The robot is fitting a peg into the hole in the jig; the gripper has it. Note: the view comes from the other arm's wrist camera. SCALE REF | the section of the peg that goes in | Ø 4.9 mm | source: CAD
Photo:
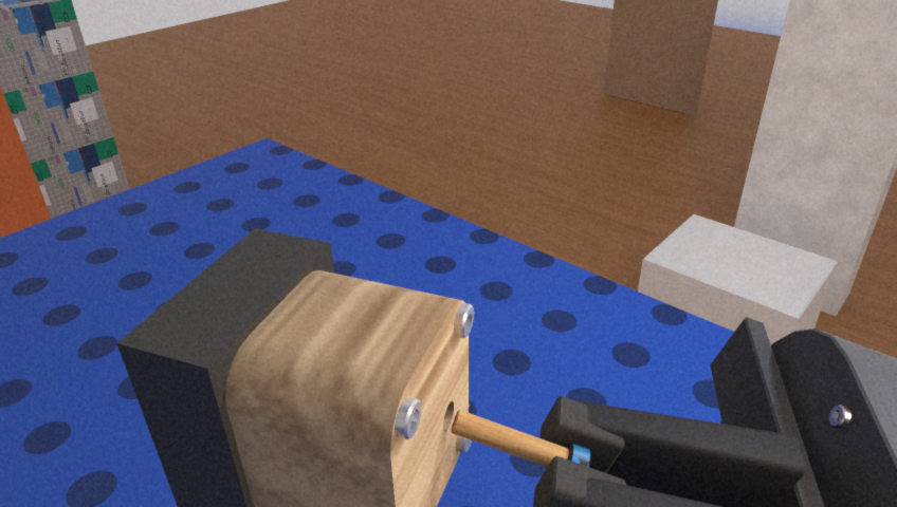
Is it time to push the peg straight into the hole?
No. Tilt the peg's rear end 5 degrees up in the image and 20 degrees closer to the camera, pivoting on its tip. Move the peg 0.6 mm up in the image and 1.2 mm farther from the camera. Then guide it straight in.
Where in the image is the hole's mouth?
[448, 416]
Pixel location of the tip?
[454, 420]
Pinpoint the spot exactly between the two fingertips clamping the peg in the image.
[546, 455]
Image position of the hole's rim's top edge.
[452, 401]
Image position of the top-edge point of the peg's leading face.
[458, 409]
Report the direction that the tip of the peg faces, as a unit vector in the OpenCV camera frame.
[-0.94, -0.34, -0.02]
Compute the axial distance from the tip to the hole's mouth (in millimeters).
1.8
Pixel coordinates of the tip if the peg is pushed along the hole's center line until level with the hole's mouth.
[446, 418]
